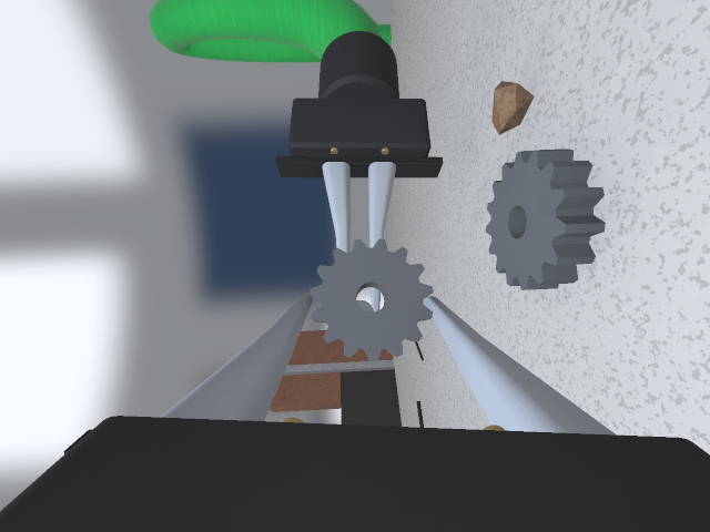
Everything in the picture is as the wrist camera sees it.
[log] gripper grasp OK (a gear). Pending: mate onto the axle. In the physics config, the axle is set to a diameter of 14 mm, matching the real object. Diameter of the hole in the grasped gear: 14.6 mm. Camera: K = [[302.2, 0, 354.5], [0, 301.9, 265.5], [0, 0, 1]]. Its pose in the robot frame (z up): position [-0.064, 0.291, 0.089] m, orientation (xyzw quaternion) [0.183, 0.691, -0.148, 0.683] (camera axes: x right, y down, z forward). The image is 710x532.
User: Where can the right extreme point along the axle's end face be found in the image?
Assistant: [373, 313]
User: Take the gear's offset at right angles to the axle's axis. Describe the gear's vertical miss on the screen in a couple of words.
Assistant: Too far up
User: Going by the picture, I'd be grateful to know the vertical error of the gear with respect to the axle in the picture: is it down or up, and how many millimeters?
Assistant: Up, 5.7 mm
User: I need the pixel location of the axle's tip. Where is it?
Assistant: [360, 313]
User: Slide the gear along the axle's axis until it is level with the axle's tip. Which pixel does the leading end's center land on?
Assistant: [369, 302]
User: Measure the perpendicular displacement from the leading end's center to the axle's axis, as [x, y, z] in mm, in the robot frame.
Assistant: [0.9, 5.4, 5.2]
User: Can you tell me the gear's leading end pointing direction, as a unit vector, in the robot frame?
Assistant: [0.98, -0.22, -0.01]
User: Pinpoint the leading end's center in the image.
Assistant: [370, 300]
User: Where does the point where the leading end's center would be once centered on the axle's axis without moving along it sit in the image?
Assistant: [360, 311]
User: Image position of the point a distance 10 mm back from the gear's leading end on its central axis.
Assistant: [371, 298]
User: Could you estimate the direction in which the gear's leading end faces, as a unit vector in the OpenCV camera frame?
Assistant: [0.00, 0.25, 0.97]
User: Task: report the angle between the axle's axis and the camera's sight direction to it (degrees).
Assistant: 9.4 degrees
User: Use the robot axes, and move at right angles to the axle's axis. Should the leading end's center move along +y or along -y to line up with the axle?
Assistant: +y
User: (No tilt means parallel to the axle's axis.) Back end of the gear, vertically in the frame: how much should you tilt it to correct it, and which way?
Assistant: 3.8°, up
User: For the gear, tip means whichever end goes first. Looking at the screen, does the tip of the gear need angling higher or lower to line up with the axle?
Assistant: Lower
